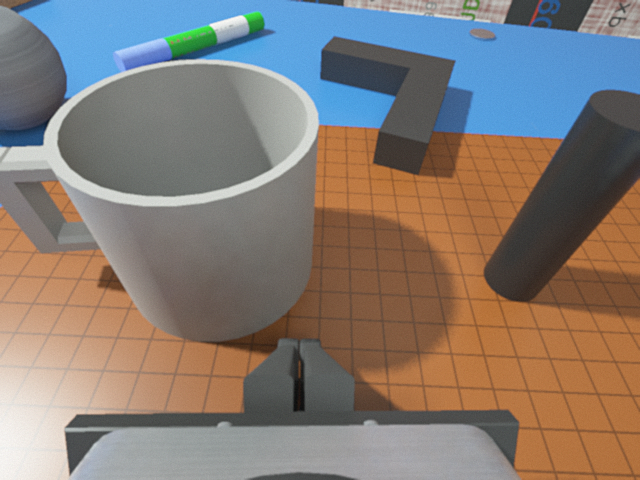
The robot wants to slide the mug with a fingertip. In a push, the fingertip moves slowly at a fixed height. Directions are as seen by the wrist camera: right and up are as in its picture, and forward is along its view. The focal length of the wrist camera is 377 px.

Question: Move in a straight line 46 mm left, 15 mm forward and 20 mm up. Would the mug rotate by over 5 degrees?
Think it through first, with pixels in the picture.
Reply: The push goes from (299, 363) to (189, 303).
In the picture, it goes mostly left.
The center of mass is at (198, 214). Projected to the push's height, it's at (208, 248).
The push's line passes below the center of mass.
Pushing left, below the center of mass, turns it clockwise.
Answer: Yes

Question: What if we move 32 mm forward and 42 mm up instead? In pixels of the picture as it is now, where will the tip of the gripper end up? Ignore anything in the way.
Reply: (303, 248)

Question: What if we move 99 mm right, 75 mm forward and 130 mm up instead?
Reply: (481, 91)

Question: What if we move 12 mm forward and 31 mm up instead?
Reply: (301, 277)
